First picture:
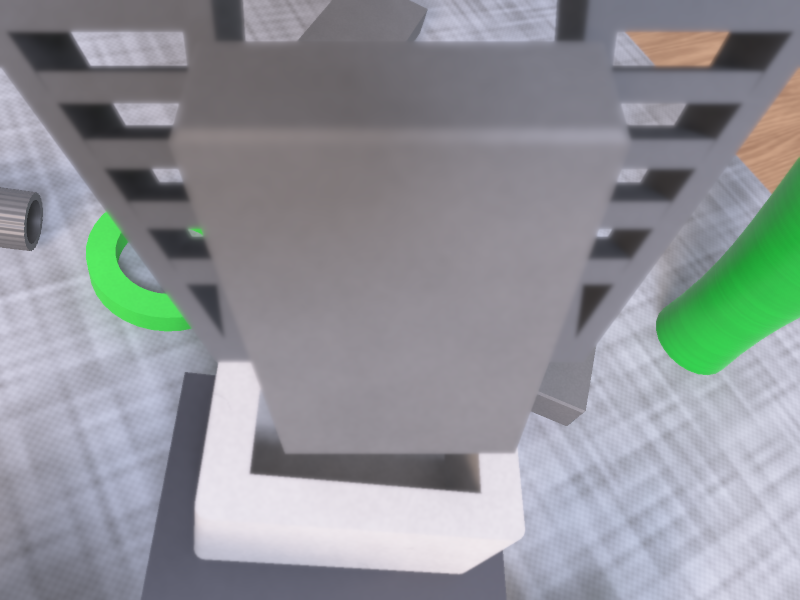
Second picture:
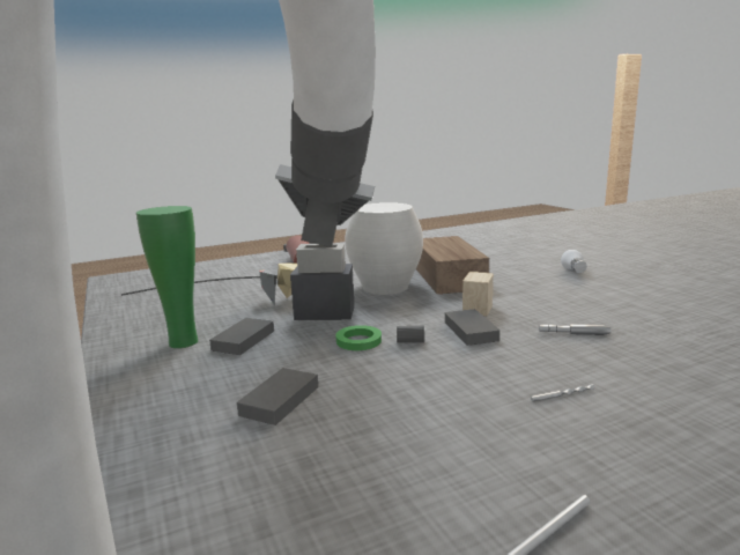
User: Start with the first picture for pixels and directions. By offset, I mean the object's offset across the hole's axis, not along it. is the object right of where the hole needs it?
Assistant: yes

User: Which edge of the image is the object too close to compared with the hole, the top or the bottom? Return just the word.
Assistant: top

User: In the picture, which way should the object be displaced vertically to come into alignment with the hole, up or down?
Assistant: Down

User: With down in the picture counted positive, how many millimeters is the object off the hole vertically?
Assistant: -2.4 mm

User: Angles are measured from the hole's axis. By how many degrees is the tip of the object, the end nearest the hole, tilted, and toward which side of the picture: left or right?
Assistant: 14.6° to the right

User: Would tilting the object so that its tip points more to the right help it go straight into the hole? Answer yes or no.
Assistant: no
